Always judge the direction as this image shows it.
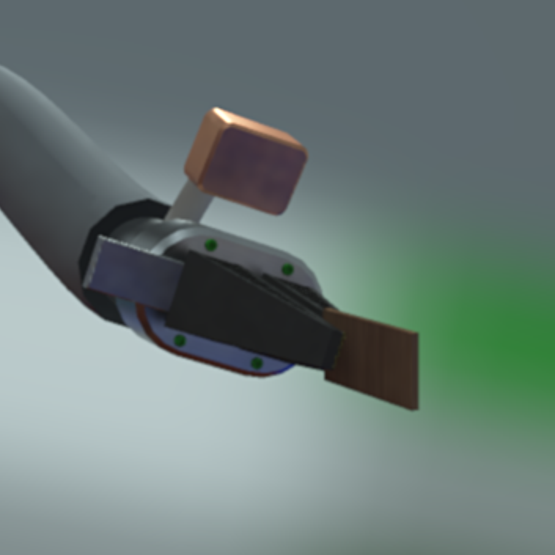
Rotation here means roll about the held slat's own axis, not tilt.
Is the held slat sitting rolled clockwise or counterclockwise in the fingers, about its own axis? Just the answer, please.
counterclockwise
